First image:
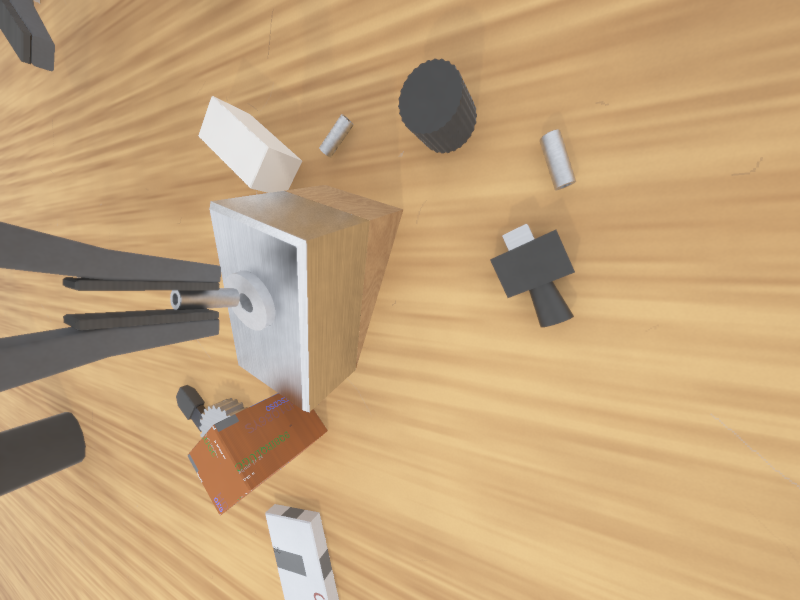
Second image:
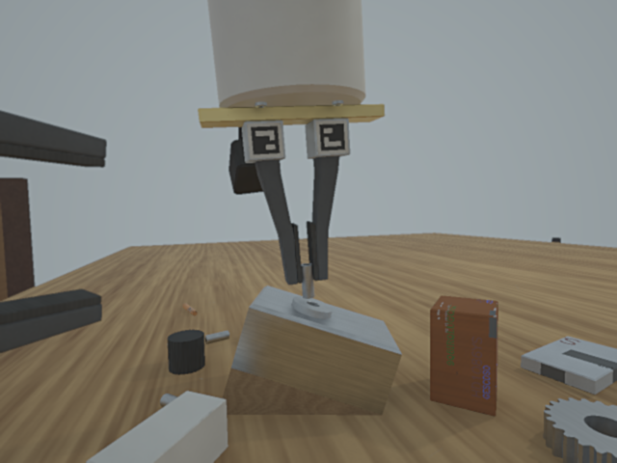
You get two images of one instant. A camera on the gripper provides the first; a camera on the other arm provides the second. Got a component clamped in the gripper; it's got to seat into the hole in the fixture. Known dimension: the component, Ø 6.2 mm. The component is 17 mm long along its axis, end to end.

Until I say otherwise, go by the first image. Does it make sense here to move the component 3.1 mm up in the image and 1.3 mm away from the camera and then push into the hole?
No. That move goes the wrong way. Tilt the component's rear end 20 degrees down in the image and 8 degrees away from the camera, pivoting on its leading end. Move the component 3.1 mm down in the image and 1.3 mm away from the camera. Then push it straight in.
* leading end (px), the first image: (234, 297)
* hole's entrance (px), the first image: (245, 303)
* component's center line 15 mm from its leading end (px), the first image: (182, 299)
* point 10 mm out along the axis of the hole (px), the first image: (216, 315)
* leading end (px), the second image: (308, 296)
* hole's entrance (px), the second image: (313, 303)
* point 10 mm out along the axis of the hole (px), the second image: (318, 285)
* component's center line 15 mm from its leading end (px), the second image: (306, 267)
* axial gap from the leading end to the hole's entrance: 3.0 mm
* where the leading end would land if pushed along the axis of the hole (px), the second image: (306, 302)
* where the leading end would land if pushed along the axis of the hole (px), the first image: (242, 294)
